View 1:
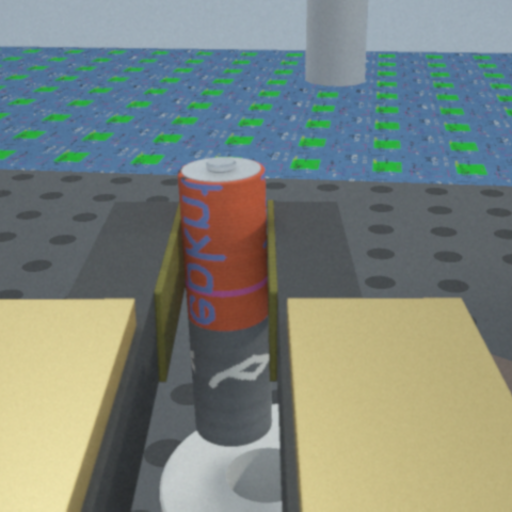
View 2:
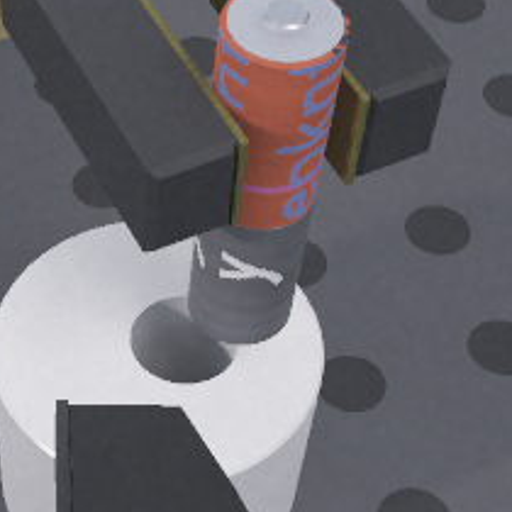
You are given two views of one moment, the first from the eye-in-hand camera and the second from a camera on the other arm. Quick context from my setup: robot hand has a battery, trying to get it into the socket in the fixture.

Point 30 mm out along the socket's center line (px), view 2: [197, 197]
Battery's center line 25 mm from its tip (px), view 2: [259, 179]
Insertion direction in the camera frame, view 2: [0.03, 0.54, 0.84]
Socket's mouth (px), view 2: [184, 339]
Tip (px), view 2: [238, 305]
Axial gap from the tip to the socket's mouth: 8.6 mm
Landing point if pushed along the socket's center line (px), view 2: [233, 342]
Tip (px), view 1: [234, 424]
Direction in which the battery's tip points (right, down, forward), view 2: [0.02, 0.55, 0.84]
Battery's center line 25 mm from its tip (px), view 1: [228, 305]
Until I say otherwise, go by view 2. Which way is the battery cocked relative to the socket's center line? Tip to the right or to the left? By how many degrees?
1 degree left
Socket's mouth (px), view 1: [267, 473]
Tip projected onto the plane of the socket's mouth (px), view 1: [235, 462]
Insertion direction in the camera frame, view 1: [0.01, 0.93, 0.37]
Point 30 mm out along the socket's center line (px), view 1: [265, 332]
